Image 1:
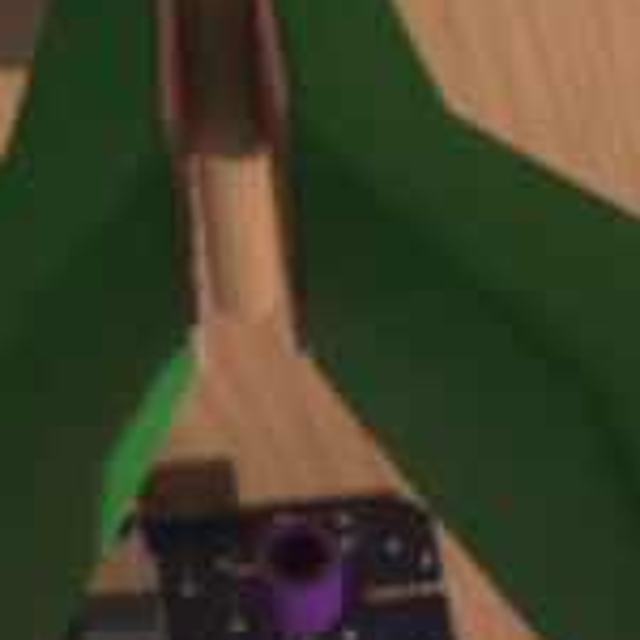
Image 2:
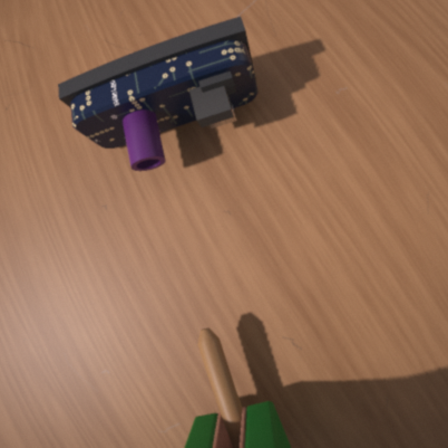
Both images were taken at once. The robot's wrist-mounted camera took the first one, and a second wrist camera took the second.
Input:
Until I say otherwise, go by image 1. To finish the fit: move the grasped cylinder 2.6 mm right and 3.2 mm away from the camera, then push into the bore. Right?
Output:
Not yet. That move goes the wrong way. Shift the grasped cylinder 2.6 mm right and 3.2 mm towards the camera. Then slide it straight in.
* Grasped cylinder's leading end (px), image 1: (246,314)
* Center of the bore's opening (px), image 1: (297,554)
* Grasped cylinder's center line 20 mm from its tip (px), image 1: (230,162)
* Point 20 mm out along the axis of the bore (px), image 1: (290,466)
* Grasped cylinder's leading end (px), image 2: (204,328)
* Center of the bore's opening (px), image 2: (148,164)
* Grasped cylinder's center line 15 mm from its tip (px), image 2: (223,387)
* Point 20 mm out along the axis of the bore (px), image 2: (166,243)
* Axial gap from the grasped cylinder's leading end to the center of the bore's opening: 41.7 mm
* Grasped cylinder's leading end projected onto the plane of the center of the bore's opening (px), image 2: (162,164)
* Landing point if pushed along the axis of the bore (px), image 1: (270,530)
